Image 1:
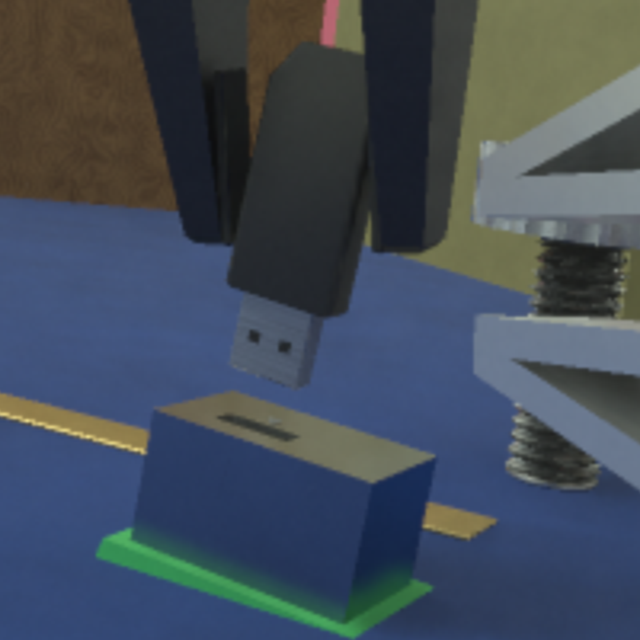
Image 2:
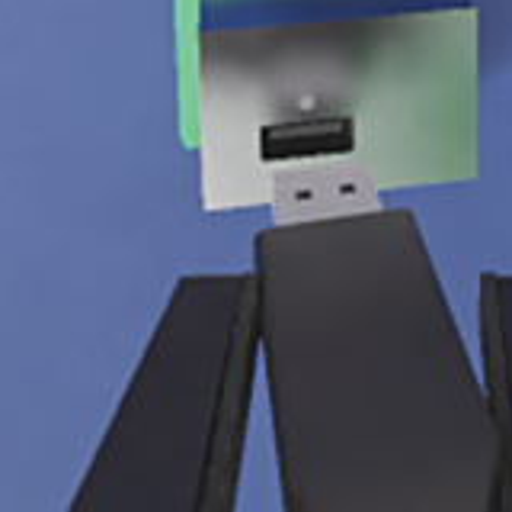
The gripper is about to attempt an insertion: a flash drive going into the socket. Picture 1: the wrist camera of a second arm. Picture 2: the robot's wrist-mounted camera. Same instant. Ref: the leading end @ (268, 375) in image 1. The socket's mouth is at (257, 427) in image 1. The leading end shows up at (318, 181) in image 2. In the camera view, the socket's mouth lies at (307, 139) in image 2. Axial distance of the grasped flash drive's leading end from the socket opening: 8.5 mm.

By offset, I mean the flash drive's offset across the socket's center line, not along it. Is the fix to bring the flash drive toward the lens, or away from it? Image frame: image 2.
Toward the lens, 1 mm.
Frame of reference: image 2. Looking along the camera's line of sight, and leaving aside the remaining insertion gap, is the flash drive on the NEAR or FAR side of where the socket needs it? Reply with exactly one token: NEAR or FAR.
FAR
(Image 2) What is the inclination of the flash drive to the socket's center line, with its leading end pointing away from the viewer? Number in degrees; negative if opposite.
-2
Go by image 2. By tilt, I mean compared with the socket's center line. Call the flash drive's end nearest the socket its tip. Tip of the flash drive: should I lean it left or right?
Right.
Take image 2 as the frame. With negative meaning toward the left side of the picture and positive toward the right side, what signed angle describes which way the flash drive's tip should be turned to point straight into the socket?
+2°
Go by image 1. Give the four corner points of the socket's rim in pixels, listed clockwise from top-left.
(213, 417), (230, 413), (301, 436), (286, 441)
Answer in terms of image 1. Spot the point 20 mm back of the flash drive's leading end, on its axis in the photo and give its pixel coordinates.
(296, 248)
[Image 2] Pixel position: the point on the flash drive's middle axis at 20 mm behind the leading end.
(347, 293)
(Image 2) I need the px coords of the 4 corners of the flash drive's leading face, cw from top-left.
(270, 171), (365, 158), (366, 190), (271, 204)
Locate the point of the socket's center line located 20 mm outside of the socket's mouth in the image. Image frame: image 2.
(323, 232)
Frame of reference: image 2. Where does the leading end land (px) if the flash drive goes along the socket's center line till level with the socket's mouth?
(312, 145)
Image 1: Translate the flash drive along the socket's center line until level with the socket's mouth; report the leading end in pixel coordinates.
(258, 429)
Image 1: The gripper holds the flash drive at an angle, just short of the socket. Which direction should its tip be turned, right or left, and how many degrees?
Right, 2 degrees
